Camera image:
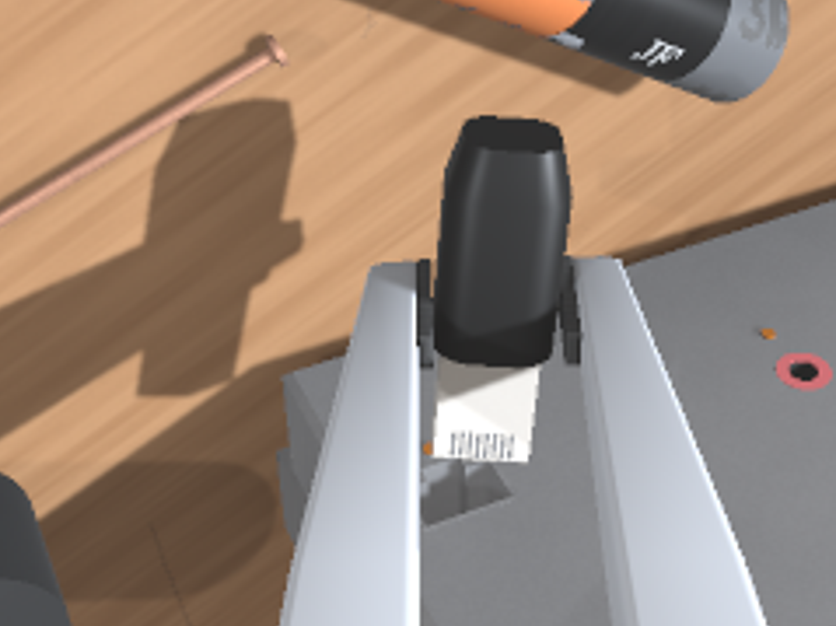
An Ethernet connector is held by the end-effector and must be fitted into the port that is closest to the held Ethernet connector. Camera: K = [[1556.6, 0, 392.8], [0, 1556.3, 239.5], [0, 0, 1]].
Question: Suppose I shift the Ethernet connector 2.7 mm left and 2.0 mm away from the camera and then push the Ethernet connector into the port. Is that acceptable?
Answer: Not yet. Tilt the Ethernet connector's rear end 6° left and 12° toward the camera, pivoting on its tip. Twist it 24° counterclockwise, as seen from its rear end. Then make that move, and slide it straight in.
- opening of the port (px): (458, 492)
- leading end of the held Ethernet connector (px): (479, 446)
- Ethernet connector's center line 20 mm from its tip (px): (494, 302)
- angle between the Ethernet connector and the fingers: 102°
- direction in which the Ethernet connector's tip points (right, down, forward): [-0.07, 0.90, 0.43]
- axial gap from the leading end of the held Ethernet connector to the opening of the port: 10.3 mm
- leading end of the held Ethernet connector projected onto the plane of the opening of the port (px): (479, 504)
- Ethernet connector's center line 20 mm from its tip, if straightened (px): (477, 323)
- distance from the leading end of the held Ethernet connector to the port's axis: 3.3 mm
